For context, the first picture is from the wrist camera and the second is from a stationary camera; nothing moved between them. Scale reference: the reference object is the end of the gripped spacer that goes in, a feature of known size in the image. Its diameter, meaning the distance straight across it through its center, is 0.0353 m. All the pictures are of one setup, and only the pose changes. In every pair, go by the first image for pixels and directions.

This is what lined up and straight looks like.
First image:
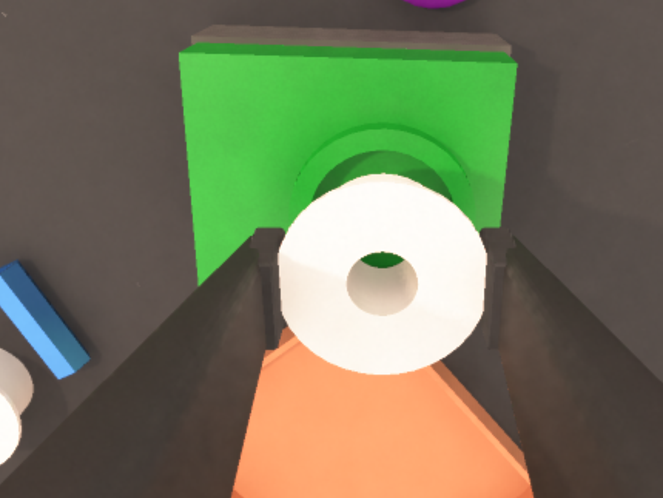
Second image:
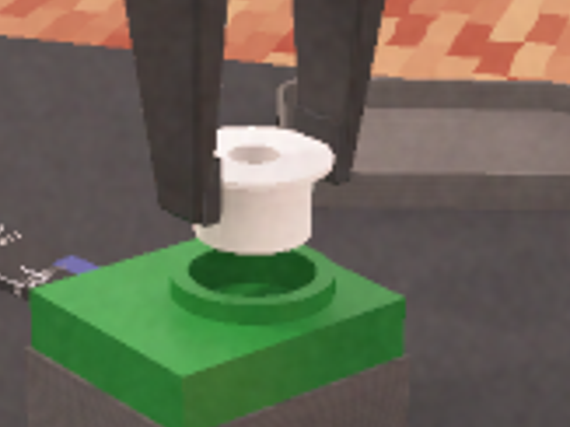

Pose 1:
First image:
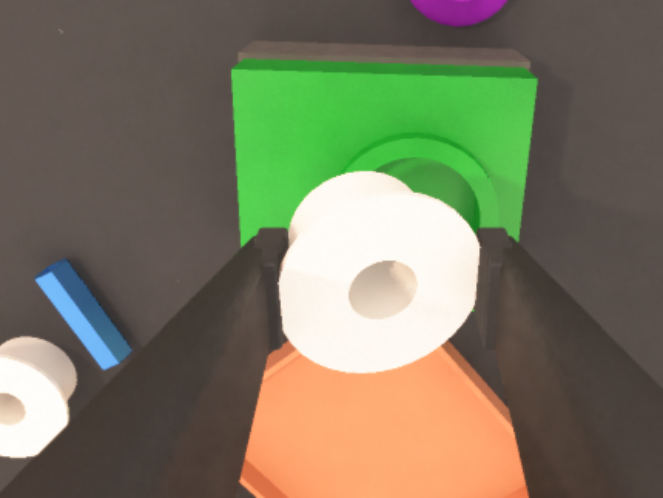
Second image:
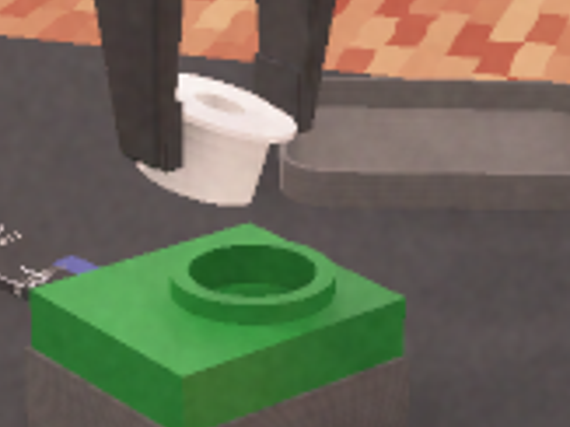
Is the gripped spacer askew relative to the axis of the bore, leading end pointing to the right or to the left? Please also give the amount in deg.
Left, 15°
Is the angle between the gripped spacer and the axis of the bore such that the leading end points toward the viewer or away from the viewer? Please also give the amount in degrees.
Toward, 9°
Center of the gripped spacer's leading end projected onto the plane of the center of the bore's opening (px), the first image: (361, 194)
